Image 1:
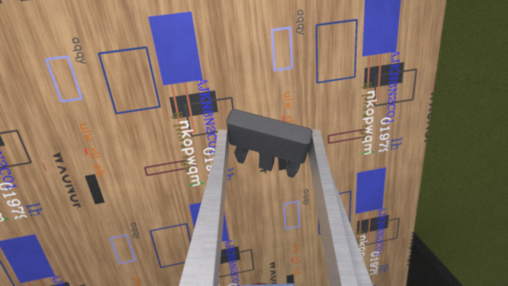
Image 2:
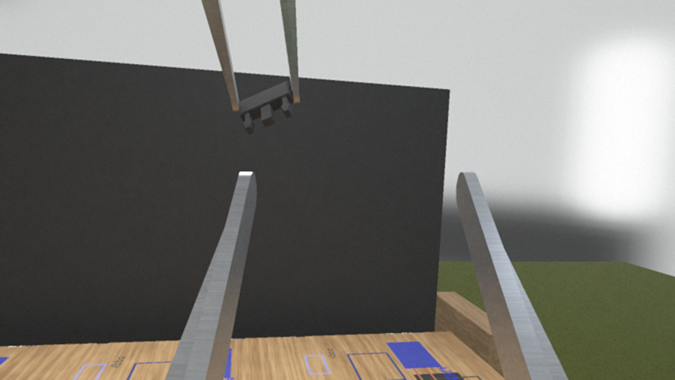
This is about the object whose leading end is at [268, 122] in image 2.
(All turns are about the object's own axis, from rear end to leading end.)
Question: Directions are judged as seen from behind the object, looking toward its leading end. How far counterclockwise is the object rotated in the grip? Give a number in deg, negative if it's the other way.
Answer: -17
